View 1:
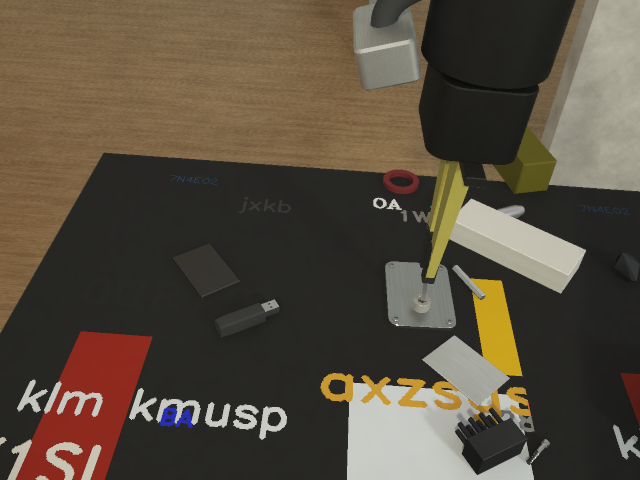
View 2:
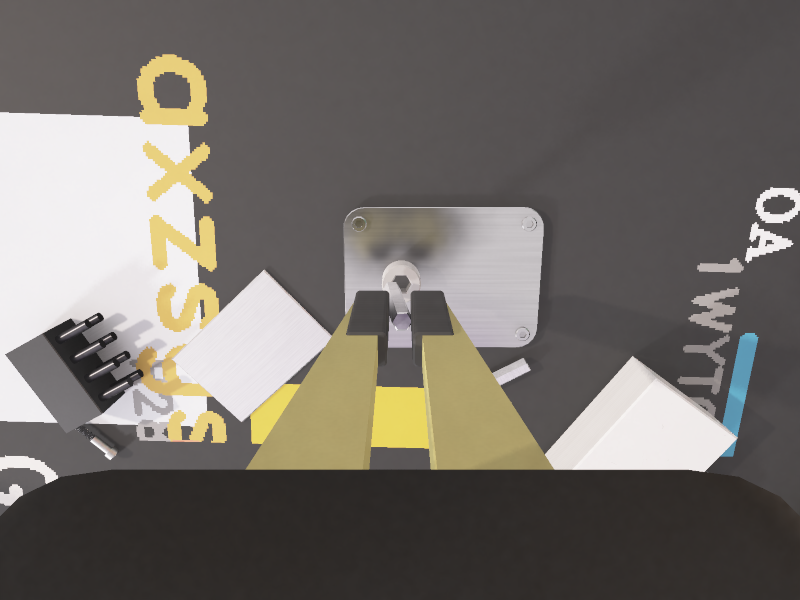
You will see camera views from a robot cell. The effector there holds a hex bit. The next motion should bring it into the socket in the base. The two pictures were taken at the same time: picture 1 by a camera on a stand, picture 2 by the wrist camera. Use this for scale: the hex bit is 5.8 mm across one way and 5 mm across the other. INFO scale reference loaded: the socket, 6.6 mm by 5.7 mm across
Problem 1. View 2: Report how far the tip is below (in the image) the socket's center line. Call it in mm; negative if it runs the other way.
0.8

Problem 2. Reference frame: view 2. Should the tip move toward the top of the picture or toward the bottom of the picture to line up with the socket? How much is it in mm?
0.8 mm up

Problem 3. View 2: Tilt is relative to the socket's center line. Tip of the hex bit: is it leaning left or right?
Left.

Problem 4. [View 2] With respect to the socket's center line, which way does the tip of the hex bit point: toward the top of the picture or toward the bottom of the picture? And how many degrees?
1° down
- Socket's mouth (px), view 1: (422, 299)
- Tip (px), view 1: (424, 299)
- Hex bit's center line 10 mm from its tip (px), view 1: (425, 288)
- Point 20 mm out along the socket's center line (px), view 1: (426, 279)
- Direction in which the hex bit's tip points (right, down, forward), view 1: [-0.03, 0.81, 0.59]
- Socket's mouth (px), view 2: (401, 284)
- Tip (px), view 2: (391, 289)
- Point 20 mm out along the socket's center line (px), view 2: (401, 300)
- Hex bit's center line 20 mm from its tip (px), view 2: (396, 305)
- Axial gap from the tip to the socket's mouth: 3.4 mm
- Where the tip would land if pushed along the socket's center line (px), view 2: (391, 286)
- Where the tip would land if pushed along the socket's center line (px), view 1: (423, 302)
